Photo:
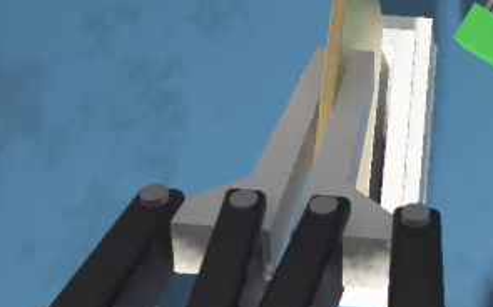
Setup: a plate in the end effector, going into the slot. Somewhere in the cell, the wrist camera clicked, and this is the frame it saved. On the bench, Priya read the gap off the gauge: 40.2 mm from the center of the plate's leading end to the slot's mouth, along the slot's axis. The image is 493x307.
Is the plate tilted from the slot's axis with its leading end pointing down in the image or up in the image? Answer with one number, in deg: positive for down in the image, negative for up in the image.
4

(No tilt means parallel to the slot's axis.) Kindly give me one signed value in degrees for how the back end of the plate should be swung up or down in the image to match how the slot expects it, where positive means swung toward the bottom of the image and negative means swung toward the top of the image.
+4°

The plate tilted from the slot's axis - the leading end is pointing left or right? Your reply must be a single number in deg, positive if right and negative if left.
-1

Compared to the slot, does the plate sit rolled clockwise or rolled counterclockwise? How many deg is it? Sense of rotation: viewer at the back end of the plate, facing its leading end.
0°

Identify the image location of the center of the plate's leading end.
[368, 136]

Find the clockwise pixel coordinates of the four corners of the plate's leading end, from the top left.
[374, 25], [383, 26], [360, 259], [350, 258]

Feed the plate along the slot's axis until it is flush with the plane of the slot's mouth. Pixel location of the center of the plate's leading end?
[378, 152]

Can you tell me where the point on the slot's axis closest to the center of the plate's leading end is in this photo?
[368, 134]
